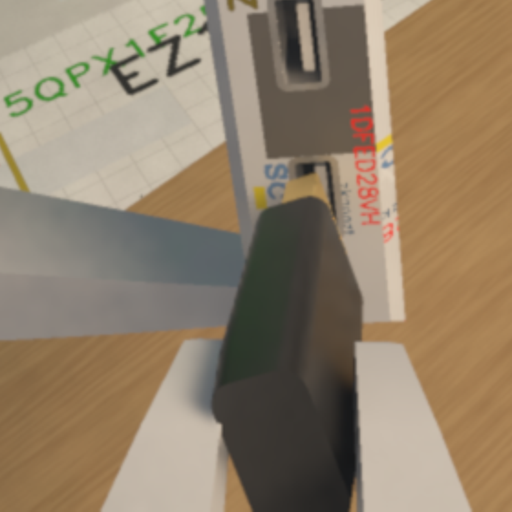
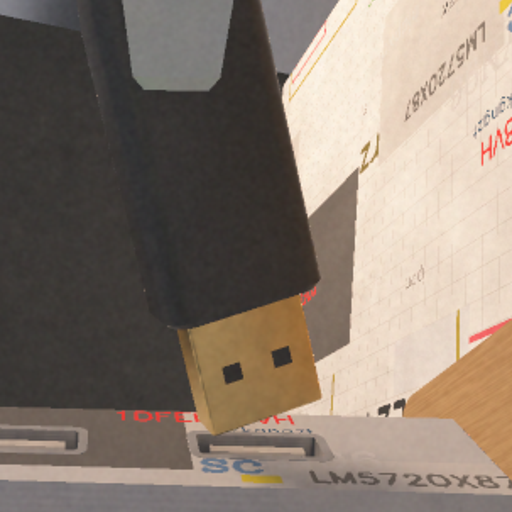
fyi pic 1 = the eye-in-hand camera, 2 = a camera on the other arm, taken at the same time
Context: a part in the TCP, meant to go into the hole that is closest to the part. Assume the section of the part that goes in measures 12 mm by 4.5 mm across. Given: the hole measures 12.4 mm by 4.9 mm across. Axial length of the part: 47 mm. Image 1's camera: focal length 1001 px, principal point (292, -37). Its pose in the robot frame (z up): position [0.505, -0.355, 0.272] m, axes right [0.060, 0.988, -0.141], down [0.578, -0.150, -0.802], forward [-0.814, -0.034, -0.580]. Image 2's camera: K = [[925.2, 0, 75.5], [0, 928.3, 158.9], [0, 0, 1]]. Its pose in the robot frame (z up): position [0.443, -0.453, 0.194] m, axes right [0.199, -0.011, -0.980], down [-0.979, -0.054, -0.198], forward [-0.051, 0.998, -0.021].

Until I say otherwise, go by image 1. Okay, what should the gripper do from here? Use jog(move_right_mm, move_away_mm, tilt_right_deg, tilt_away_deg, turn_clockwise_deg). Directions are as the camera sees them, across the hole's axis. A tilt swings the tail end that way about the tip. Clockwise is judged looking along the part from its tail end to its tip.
jog(0.0, -0.1, 4, 14, 15)

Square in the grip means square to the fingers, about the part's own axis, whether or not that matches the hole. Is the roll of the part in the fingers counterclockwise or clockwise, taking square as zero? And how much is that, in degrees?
20° counterclockwise
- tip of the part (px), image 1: (316, 217)
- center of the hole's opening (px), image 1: (316, 199)
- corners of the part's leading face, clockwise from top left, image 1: (285, 181), (317, 171), (347, 253), (315, 262)
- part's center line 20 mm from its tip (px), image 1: (305, 295)
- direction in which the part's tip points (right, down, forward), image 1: [0.09, -0.19, 0.98]
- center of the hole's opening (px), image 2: (258, 445)
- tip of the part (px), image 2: (260, 410)
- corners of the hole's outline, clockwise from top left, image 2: (195, 434), (314, 437), (325, 457), (199, 454)
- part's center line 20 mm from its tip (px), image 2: (217, 222)
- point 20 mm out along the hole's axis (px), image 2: (265, 252)
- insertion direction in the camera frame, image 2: [-0.01, 0.99, 0.11]
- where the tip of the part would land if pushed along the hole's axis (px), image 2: (259, 445)
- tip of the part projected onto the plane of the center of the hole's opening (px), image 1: (316, 199)

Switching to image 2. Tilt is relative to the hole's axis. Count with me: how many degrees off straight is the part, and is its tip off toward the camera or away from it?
5 degrees, away from the camera.

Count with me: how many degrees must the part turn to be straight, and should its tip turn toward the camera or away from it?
5 degrees, toward the camera.
